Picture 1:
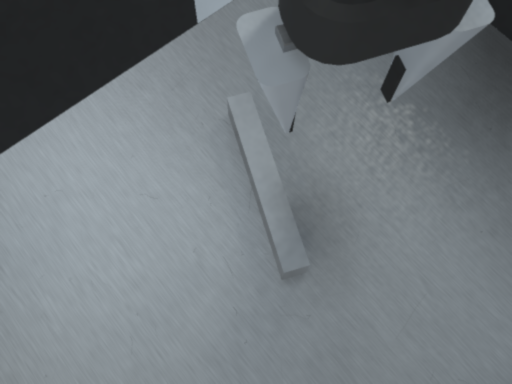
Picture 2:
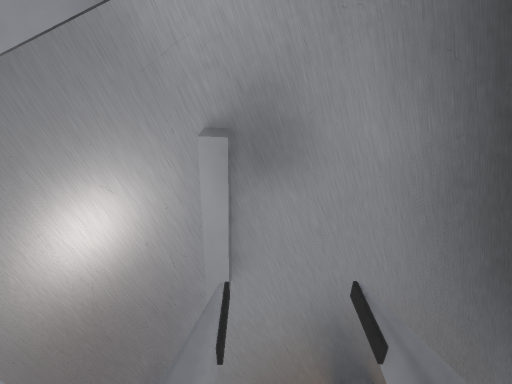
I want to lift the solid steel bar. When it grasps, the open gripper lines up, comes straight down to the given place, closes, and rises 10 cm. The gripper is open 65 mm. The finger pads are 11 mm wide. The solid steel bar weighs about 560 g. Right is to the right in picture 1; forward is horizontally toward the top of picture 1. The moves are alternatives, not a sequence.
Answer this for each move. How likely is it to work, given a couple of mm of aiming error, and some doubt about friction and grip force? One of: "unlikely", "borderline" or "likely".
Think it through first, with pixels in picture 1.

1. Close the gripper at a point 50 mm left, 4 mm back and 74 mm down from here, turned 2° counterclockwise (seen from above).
Open fingertips: (217, 175) and (295, 149)
Their height above the table: 13 mm
Way in: clear.
The fingers overlap it by 13 mm from their tips.
Width at the pads: 19 mm
Once gripped, the pads press on it head-on.
Weight: about 560 g
Center of mass: (265, 182), 18 mm horizontally from the middle of where it's gripped
The pads can hold that.
Answer: likely

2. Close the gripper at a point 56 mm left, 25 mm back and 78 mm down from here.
Open fingertips: (209, 202) and (289, 177)
Their height above the table: 9 mm
Way in: clear.
The fingers overlap it by 17 mm from their tips.
Width at the pads: 19 mm
Once gripped, the pads press on it head-on.
Weight: about 560 g
Center of mass: (265, 182), 1 mm horizontally from the middle of where it's gripped
The pads can hold that.
Answer: likely

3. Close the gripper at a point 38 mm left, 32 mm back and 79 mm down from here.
Open fingertips: (232, 211) and (312, 185)
Their height above the table: 8 mm
Way in: clear.
The fingers overlap it by 18 mm from their tips.
Width at the pads: 19 mm
Once gripped, the pads press on it head-on.
Weight: about 560 g
Center of mass: (265, 182), 12 mm horizontally from the middle of where it's gripped
The pads can hold that.
Answer: likely
